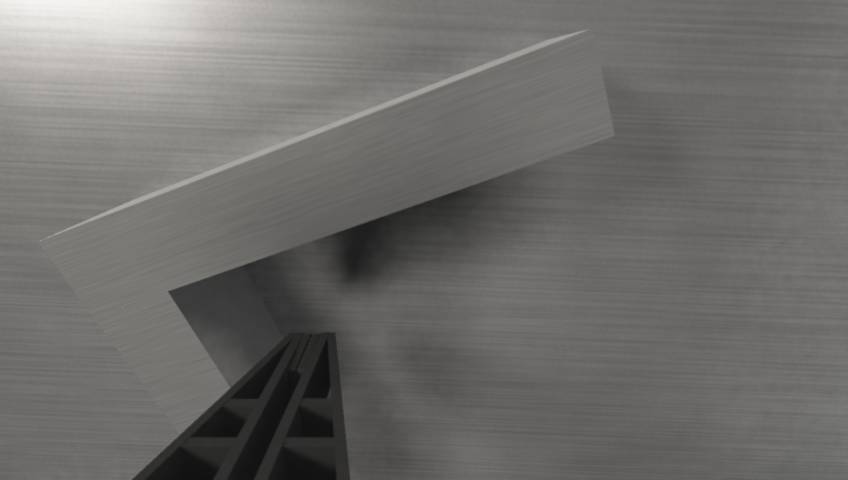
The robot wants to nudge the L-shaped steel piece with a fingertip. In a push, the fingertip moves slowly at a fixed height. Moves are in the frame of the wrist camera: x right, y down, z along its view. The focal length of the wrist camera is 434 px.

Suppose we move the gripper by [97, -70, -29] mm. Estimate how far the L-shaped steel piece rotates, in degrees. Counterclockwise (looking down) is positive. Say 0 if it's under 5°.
0

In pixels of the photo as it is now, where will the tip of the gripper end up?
[792, 21]
